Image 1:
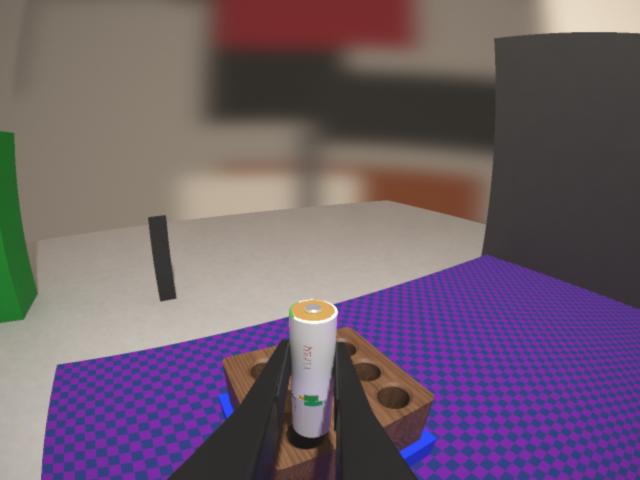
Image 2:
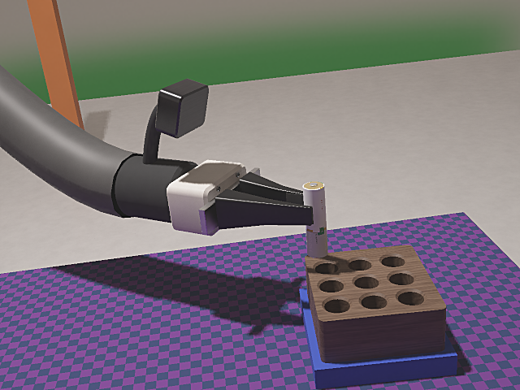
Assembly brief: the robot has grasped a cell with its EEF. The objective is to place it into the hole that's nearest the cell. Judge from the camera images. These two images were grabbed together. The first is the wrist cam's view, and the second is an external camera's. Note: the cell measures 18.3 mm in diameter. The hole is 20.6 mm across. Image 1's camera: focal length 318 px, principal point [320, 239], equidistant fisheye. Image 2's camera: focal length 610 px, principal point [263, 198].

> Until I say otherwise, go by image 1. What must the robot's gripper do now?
Shift the cell 3 mm to the left and 6 mm further from the camera. Then slide it straight in.
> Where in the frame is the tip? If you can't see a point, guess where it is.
[311, 423]
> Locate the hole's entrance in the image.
[305, 432]
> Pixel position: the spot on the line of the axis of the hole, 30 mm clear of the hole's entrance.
[305, 393]
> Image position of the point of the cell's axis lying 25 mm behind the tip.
[312, 388]
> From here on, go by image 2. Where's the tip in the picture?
[317, 253]
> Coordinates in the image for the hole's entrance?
[326, 266]
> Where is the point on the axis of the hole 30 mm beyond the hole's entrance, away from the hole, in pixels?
[324, 237]
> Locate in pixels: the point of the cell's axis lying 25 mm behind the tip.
[316, 228]
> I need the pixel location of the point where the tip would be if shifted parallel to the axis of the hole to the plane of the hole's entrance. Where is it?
[318, 267]
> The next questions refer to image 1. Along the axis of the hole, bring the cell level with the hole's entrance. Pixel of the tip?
[311, 441]
